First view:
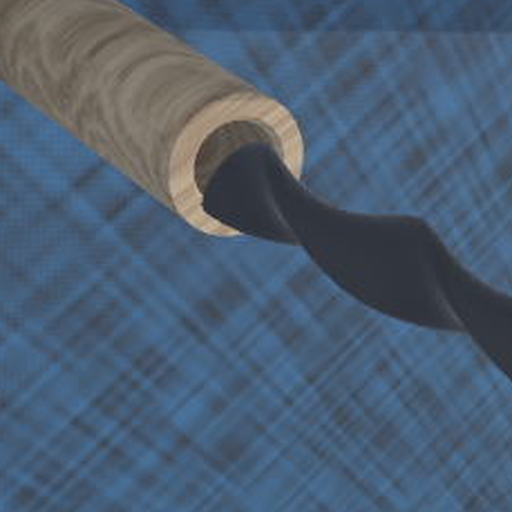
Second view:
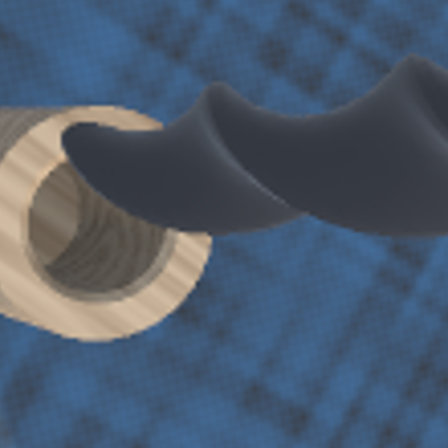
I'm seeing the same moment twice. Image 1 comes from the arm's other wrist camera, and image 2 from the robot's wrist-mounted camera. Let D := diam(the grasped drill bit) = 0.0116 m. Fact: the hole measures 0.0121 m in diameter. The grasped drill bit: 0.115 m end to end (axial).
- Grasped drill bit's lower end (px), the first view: [234, 177]
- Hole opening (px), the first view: [238, 166]
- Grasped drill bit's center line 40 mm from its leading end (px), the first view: [445, 289]
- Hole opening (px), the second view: [101, 223]
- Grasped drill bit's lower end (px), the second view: [122, 164]
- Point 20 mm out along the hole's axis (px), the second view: [174, 234]
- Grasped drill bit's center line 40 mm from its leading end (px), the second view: [354, 149]
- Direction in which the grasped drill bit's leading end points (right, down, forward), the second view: [-0.56, 0.04, 0.82]
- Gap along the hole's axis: 6.3 mm
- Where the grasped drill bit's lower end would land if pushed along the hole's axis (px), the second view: [100, 162]
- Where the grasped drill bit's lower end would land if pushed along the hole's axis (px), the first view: [206, 157]
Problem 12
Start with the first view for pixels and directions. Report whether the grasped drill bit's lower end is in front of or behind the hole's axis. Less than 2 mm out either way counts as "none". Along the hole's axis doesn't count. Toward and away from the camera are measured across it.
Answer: In front
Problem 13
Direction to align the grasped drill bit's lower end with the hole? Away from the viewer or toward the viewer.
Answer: Away
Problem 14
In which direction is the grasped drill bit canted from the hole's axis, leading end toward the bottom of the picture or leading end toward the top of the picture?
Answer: Down
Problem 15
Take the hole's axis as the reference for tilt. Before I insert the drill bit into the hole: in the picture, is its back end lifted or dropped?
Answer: Lifted
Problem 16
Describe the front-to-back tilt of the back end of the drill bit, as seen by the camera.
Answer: Leaning toward the camera
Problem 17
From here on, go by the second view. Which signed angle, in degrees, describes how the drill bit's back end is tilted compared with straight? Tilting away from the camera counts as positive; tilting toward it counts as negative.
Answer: +5°
